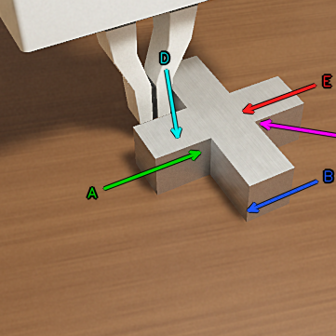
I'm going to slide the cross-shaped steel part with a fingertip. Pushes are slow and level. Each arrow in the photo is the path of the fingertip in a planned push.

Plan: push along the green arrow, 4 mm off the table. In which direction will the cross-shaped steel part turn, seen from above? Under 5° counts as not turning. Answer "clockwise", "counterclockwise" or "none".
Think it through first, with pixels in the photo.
The push goes from (104, 188) to (198, 152).
In the photo, it goes mostly right.
The center of mass is at (219, 133). Projected to the push's height, it's at (219, 145).
The push's line passes through the center of mass.
Pushing right, through the center of mass, slides it with almost no turn.
Answer: none
